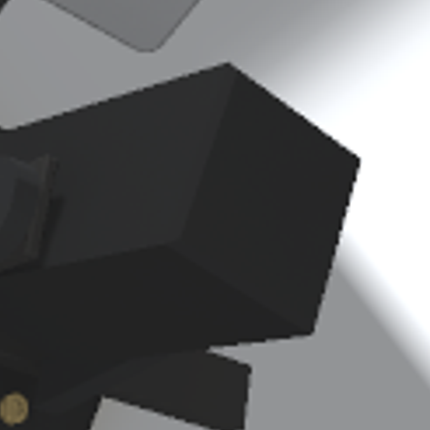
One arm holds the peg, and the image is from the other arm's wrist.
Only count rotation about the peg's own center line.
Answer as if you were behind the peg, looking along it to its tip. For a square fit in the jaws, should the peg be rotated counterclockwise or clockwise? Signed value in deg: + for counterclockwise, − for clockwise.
-9
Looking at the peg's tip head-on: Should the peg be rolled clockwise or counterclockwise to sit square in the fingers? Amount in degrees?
counterclockwise, 9 degrees
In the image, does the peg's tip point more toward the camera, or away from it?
toward
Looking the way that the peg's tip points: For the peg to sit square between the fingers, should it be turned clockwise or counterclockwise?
clockwise
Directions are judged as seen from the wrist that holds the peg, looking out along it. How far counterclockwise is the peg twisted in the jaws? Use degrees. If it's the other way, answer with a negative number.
9
